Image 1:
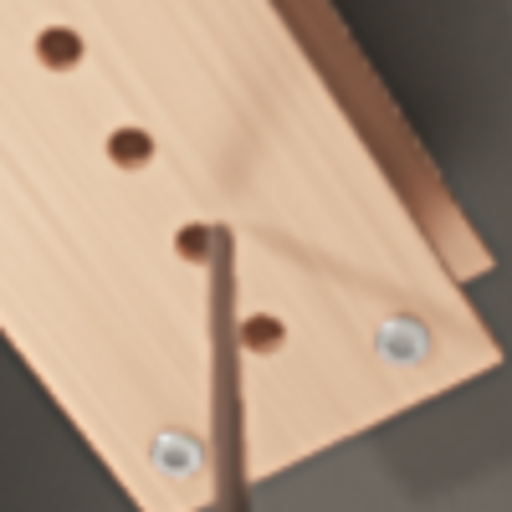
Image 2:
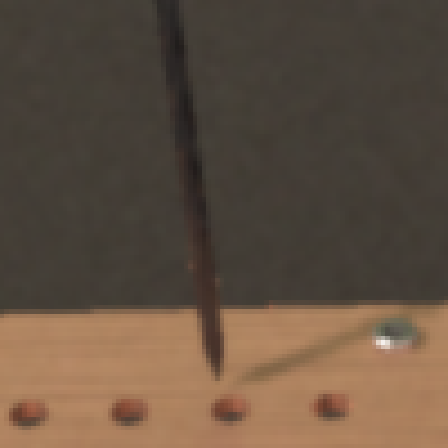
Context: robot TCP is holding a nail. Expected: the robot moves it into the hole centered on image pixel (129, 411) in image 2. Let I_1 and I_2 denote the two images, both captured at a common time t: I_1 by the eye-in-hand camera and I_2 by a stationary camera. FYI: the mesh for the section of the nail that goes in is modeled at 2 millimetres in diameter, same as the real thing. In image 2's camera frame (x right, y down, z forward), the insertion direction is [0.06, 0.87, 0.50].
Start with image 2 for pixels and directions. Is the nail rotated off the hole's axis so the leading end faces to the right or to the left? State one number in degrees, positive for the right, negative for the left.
2
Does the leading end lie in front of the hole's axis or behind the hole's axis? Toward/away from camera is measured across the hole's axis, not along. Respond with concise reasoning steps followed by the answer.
Image 2: leading end at [217, 379], hole at [129, 411]
Image 1: leading end at [219, 220], hole at [130, 148]
Let g be the gap along the axis, d the offset away from image 2's camera, and s the offset to the right in image 2
s ≈ 8.1 mm
In image 2 it looks 1.8 mm out along the axis: 0.78 g + 0.63 d - 0.01 s = 1.8
In image 1 it looks 3.4 mm out along the axis: 0.45 g - 0.74 d + 0.51 s = 3.4
Solving: g = 1.1 mm, d = 1.6 mm
So: Behind
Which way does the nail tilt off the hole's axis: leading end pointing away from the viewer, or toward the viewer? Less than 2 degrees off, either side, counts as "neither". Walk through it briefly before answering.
Leading end at [217, 379]
30 mm back along its center line: [177, 77]
If it were straight, that would be at [192, 101]
The difference has a component of 28.8 px away from the viewer
At about 6.46 px/mm, that's 28.8 / 6.46 = 4.5 mm
Its rear end leans asin(4.5 / 30) = 9° that way, so its leading end points toward the viewer
So: Toward
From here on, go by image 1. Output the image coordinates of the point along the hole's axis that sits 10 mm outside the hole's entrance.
[113, 211]
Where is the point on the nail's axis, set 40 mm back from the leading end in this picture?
[230, 483]
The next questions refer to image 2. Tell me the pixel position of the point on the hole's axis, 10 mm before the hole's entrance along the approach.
[119, 322]
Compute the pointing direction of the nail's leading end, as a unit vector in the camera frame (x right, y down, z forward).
[0.10, 0.93, 0.37]
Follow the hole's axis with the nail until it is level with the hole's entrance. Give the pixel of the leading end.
[218, 389]
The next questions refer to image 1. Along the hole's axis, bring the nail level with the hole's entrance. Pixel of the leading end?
[220, 213]
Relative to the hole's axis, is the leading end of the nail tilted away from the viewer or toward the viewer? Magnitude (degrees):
Away, 8 degrees
